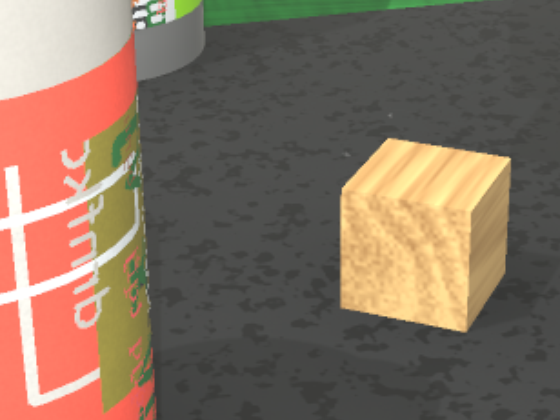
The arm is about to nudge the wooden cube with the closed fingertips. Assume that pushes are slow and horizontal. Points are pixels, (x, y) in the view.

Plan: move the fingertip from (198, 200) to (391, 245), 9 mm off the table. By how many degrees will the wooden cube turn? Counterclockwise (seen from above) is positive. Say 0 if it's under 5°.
0

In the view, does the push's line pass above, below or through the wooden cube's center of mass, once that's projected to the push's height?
Through it
